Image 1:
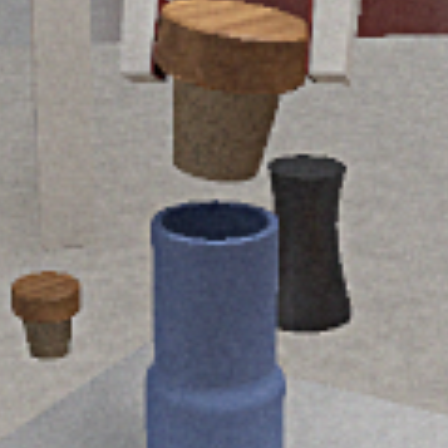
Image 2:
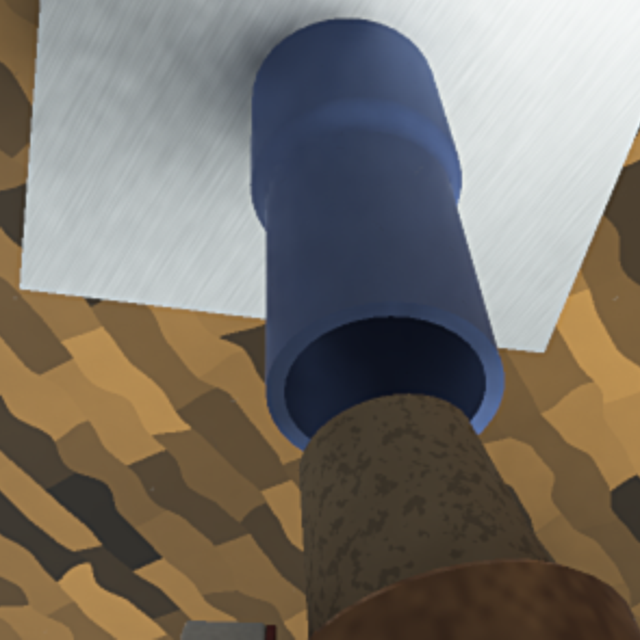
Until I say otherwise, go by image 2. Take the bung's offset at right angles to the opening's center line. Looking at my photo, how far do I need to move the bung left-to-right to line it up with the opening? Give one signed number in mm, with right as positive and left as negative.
+0.9 mm

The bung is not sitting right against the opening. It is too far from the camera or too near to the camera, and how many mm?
Too near to the camera, by 4.1 mm.

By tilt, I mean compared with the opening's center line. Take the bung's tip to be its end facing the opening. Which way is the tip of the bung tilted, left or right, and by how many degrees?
Left, 8 degrees

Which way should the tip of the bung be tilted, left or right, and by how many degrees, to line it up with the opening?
Right, 8 degrees
